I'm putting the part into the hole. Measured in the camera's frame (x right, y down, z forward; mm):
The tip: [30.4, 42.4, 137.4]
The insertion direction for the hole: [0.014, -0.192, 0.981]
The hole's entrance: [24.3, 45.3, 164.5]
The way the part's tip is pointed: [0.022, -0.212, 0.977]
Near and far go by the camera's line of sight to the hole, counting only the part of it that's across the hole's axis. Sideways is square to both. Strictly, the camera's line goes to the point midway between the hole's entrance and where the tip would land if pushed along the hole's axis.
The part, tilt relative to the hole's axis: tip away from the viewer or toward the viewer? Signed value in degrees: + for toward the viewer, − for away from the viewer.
1
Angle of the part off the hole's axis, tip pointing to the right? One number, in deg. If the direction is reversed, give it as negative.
1
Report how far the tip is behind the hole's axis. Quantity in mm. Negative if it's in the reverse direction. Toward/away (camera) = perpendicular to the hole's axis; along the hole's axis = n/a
-5.4
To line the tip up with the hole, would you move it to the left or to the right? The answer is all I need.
Left
